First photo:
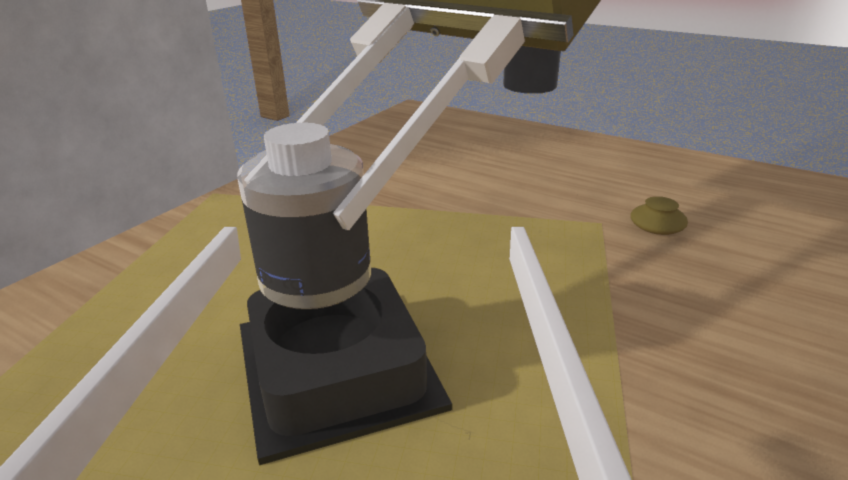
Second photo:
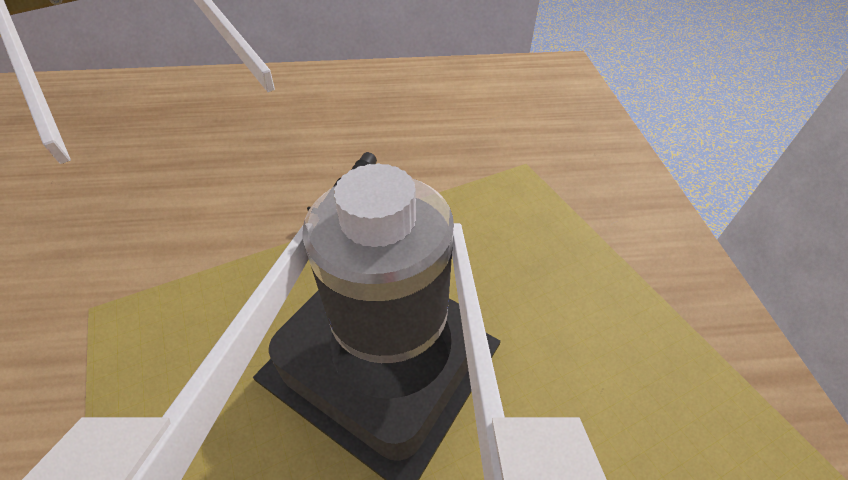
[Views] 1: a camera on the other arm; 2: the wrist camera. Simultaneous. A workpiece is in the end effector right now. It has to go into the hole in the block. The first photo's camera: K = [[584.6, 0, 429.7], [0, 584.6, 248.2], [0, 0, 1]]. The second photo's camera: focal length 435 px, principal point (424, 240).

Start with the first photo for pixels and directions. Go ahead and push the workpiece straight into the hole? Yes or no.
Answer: Yes. It's lined up and straight, so guide it straight in.
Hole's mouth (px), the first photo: (324, 314)
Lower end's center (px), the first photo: (316, 278)
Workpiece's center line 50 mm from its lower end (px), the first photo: (301, 170)
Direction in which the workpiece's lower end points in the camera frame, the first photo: [0.01, 0.85, 0.52]
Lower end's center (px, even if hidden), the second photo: (388, 310)
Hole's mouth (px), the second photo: (391, 338)
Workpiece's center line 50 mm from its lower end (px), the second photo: (378, 224)
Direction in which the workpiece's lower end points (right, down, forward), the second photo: [0.00, 0.66, 0.75]
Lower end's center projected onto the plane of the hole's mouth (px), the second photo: (391, 335)
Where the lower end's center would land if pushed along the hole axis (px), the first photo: (321, 316)

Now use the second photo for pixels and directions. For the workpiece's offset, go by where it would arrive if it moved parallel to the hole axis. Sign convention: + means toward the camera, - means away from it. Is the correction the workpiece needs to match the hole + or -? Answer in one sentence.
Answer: The correction is +.
